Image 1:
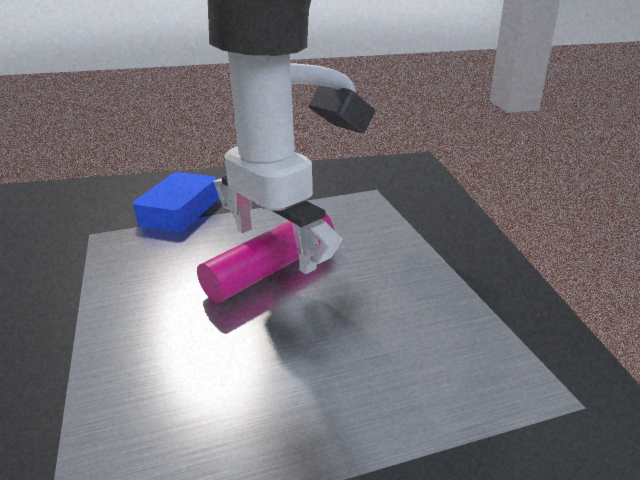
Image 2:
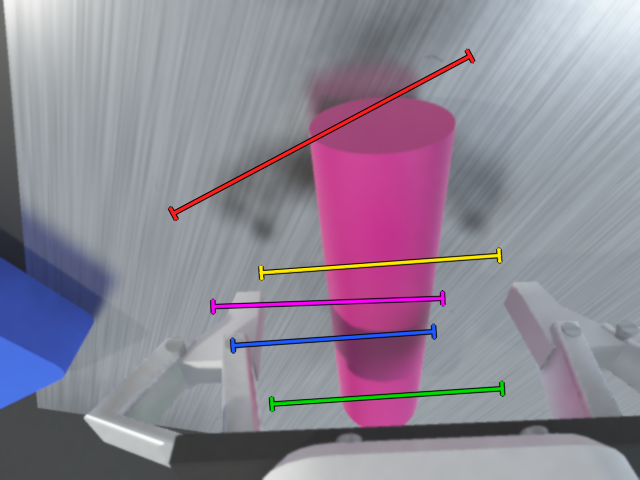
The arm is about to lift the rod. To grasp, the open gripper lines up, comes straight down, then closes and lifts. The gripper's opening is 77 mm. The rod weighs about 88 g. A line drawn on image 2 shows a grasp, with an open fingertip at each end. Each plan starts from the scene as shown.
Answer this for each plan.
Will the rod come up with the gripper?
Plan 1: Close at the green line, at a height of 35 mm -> No
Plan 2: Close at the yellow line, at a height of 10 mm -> Yes
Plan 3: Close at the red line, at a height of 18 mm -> No
